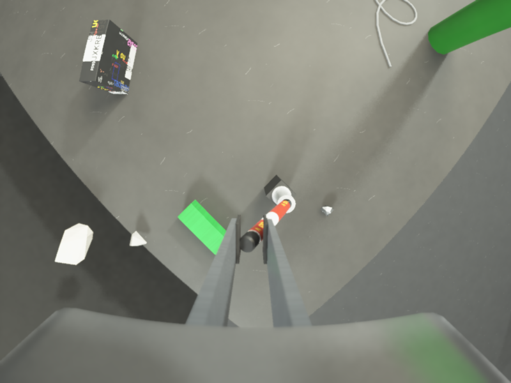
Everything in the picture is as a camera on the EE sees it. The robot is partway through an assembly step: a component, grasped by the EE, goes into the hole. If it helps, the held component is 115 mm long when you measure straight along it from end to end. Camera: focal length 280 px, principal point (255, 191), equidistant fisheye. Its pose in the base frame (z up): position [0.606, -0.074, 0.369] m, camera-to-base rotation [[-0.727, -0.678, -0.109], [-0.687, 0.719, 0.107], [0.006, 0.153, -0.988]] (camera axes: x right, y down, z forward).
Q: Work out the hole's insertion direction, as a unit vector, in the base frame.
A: [0.00, 0.00, -1.00]

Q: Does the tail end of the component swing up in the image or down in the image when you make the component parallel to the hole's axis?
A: Up

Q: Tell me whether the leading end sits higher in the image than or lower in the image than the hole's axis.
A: Higher

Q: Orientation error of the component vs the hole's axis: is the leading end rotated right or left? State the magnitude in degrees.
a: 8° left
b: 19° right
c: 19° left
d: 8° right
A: b

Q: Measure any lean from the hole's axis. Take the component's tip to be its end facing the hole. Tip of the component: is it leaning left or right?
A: Right.

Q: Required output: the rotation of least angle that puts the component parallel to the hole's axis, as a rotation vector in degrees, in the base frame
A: [14, -12, 0]

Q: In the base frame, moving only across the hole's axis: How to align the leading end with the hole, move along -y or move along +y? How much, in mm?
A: 3.5 mm +y

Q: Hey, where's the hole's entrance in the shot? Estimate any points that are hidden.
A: (286, 204)

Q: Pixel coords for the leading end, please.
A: (288, 201)

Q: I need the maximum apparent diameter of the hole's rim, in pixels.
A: 11

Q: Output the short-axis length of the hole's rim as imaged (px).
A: 11

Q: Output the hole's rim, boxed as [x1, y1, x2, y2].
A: [280, 198, 291, 209]

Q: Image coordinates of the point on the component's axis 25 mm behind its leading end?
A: (282, 207)

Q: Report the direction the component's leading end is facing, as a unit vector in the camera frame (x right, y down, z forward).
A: [0.32, -0.18, 0.93]

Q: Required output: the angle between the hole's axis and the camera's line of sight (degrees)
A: 13

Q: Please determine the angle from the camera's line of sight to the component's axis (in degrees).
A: 17

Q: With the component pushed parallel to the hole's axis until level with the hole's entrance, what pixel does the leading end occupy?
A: (288, 201)
